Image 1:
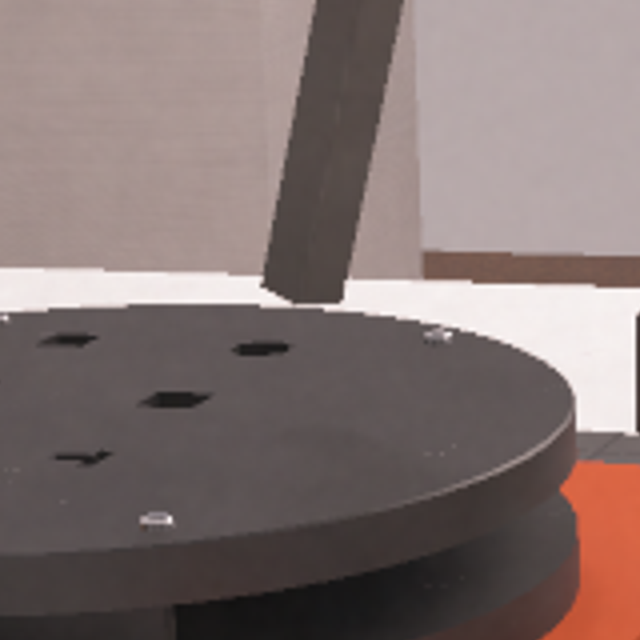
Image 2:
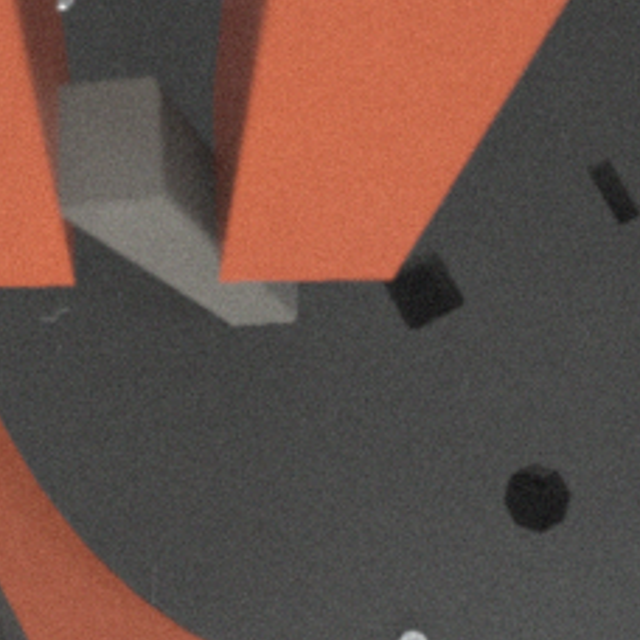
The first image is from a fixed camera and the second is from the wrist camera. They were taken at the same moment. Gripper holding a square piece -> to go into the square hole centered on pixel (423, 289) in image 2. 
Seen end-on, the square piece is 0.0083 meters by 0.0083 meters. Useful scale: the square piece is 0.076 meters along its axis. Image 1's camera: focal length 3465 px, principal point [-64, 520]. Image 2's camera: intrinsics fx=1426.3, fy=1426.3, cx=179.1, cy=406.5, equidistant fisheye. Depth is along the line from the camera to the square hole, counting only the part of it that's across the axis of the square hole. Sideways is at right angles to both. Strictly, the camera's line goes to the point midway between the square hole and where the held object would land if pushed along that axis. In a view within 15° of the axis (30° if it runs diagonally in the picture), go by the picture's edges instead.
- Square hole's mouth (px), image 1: [174, 400]
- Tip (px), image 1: [301, 294]
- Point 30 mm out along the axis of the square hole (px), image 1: [163, 185]
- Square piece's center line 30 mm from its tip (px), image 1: [344, 74]
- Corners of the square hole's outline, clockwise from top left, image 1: [133, 406], [159, 391], [216, 394], [191, 409]
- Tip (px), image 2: [261, 288]
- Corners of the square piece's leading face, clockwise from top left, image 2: [225, 256], [295, 251], [298, 321], [228, 325]
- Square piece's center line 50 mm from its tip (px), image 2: [177, 212]
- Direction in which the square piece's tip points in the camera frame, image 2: [0.20, 0.05, 0.98]
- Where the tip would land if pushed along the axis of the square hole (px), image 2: [252, 321]
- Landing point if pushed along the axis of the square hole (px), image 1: [306, 419]

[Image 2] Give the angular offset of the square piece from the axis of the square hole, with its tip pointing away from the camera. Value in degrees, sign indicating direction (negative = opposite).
12

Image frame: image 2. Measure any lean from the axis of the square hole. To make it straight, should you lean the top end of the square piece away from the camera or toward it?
away

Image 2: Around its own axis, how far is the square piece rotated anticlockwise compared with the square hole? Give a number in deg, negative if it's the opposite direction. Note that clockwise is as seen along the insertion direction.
-26

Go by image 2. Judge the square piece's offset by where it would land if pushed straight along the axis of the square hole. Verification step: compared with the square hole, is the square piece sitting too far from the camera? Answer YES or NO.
NO

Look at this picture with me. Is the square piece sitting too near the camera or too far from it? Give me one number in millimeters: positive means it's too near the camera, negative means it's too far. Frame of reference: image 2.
+14.7 mm

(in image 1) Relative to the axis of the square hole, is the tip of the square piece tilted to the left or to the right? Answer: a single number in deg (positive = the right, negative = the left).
-13
